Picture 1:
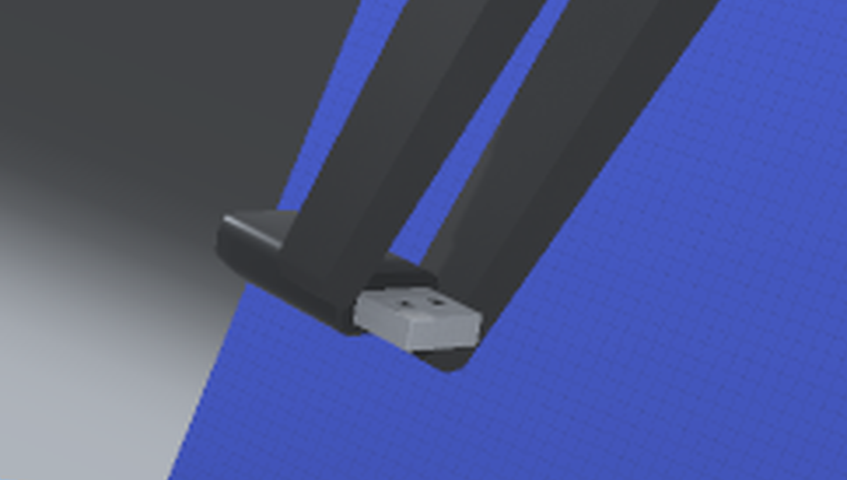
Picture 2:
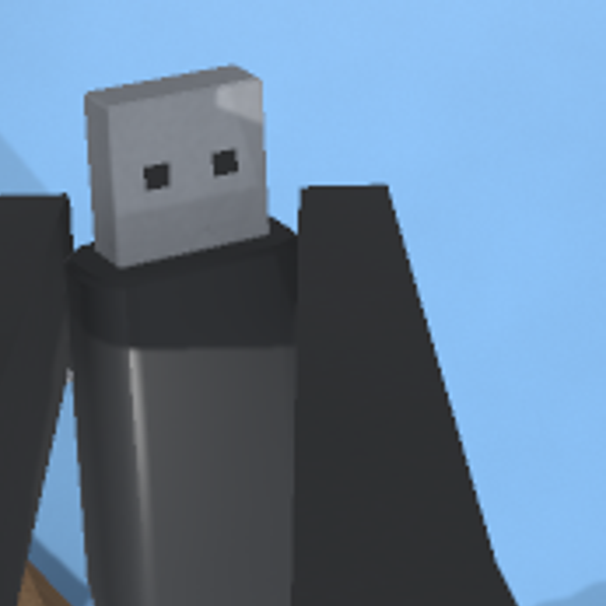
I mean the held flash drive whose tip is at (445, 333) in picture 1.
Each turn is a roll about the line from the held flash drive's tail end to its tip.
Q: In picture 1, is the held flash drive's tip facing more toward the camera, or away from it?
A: toward
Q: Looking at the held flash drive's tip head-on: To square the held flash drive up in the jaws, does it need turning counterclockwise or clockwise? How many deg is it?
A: clockwise, 28 degrees
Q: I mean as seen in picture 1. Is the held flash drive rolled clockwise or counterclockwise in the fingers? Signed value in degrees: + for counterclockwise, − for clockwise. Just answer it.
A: 28
